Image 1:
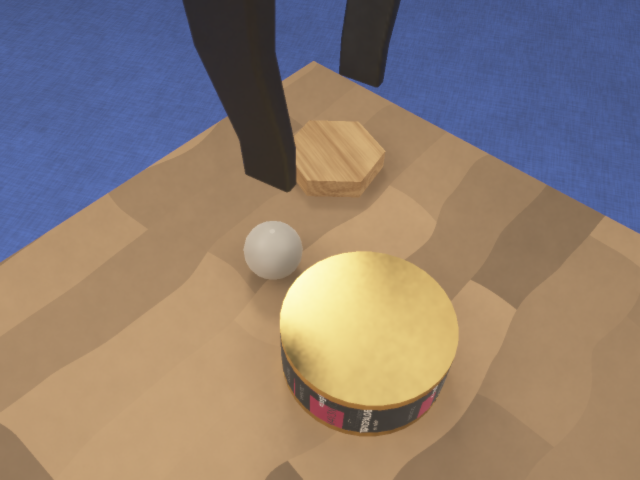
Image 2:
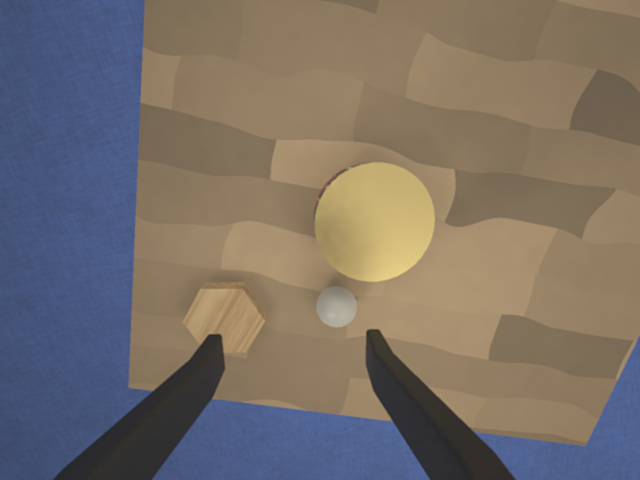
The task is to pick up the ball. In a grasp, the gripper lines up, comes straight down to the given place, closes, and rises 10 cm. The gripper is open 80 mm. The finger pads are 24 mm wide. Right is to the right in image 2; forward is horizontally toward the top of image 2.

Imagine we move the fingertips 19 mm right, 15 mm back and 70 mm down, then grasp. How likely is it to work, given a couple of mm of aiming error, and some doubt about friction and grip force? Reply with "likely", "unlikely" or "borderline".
borderline

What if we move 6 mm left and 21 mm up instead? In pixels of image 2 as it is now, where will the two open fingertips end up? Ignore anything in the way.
[199, 378] and [360, 373]

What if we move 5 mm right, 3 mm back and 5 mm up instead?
[230, 362] and [376, 357]
